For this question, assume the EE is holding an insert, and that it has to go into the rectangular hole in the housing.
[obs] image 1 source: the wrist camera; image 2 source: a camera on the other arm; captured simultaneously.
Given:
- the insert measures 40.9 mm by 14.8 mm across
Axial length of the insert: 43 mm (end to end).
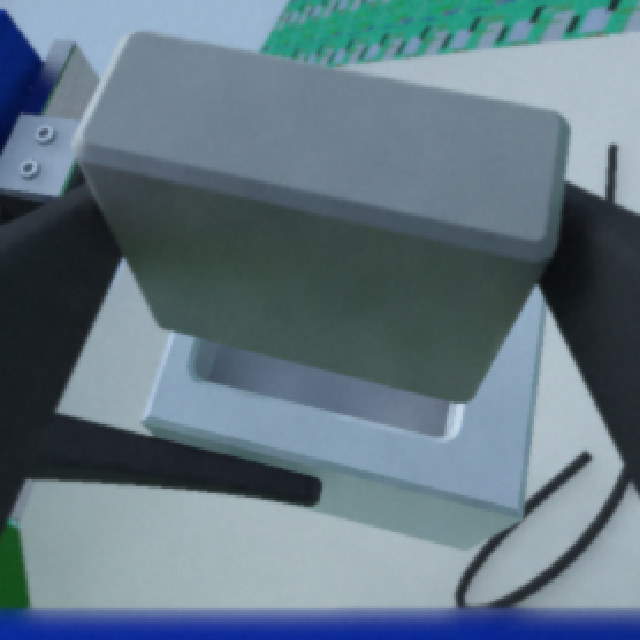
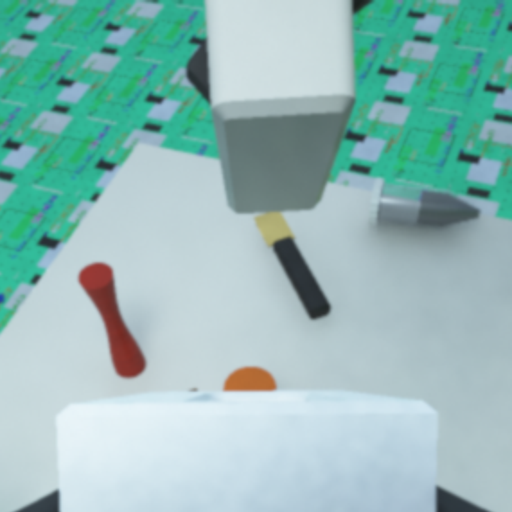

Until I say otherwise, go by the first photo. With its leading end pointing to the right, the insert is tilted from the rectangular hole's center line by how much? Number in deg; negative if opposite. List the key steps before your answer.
Leading end at (321, 313)
30 mm back along its center line: (320, 201)
If it were straight, that would be at (316, 213)
The difference has a component of 4.6 px to the right
At about 10.36 px/mm, that's 4.6 / 10.36 = 0.4 mm
Its tail end leans asin(0.4 / 30) = 1° that way, so its leading end points to the left
So: -1
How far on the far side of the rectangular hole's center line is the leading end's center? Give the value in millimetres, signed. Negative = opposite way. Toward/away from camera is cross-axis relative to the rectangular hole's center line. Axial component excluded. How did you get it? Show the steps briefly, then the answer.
The first photo: leading end at (321, 313), rectangular hole at (328, 358)
The second photo: leading end at (278, 174), rectangular hole at (261, 395)
Let g be the gap along the axis, d the offset away from the first photo's camera, and s the offset to the right in the first photo
s ≈ -0.8 mm
In the first photo it looks 5.6 mm out along the axis: 0.27 g + 0.96 d + 0.01 s = 5.6
In the second photo it looks 28.7 mm out along the axis: 1.0 g - 0.01 d + 0.03 s = 28.7
Solving: g = 28.7 mm, d = -2.2 mm
So: -2.2
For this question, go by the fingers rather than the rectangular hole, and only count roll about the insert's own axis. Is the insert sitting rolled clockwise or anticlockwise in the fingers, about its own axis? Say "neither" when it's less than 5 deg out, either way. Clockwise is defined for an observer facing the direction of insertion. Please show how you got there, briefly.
Across its leading end, its midline runs from (178, 279) to (471, 350)
Square in the fingers, that would run from (170, 315) to (472, 312)
So it's rolled about 15° clockwise
So: clockwise
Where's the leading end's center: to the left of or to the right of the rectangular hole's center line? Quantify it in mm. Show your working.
Leading end at (321, 313), rectangular hole at (328, 358)
Gap along the axis ≈ 28.7 mm
Pushed straight in, it lands at (324, 372)
Its miss has a component of 5.3 px to the left
Scale that way ≈ 6.33 px/mm
Offset = 5.3 / 6.33 = 0.8 mm
So: 0.8 mm left
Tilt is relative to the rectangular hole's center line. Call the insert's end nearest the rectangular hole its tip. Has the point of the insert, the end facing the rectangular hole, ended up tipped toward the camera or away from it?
Toward the camera
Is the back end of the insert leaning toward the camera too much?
No
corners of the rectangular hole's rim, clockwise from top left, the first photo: (217, 285), (467, 341), (452, 439), (189, 375)
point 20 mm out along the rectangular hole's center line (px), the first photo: (327, 318)
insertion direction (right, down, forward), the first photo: [0.04, 0.48, 0.88]
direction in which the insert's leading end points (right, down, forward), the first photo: [0.03, 0.52, 0.86]
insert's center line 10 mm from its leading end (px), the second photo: (274, 93)
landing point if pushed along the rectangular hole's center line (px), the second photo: (279, 395)
